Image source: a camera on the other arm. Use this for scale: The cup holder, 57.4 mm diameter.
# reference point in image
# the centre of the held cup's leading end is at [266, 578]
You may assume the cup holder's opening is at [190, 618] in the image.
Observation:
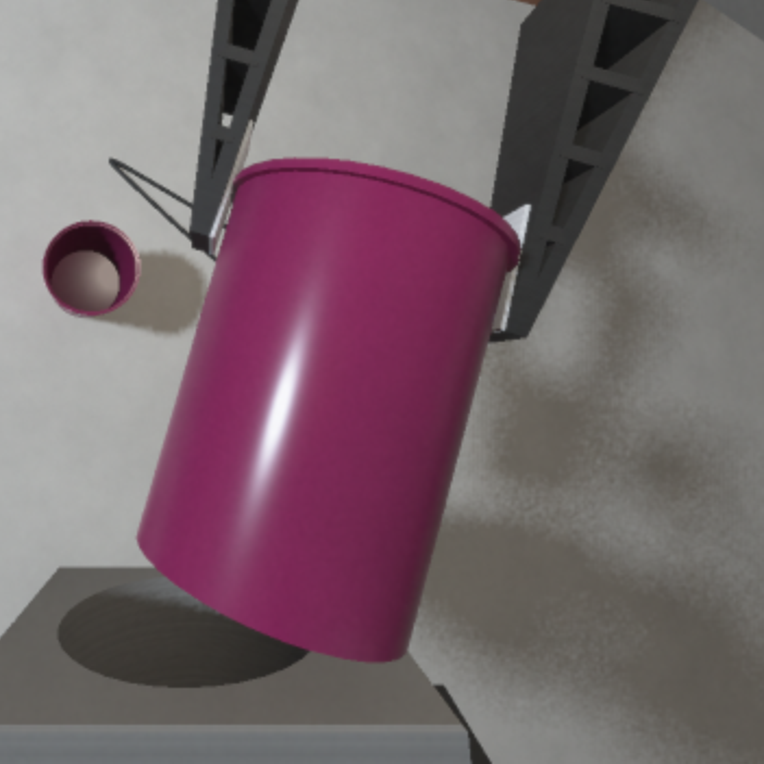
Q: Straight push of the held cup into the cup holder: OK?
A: No. Swing the held cup's tail end 18° to the left, pivoting on its leading end. Move the held cup 15.5 mm to the left and 24.0 mm further from the camera. Then slide it straight in.
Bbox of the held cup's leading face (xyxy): [136, 520, 408, 662]
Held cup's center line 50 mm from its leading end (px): [336, 323]
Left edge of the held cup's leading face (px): [138, 530]
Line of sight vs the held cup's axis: 75°
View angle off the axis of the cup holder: 70°
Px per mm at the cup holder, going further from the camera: 1.9
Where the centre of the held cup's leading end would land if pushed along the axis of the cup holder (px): [268, 674]
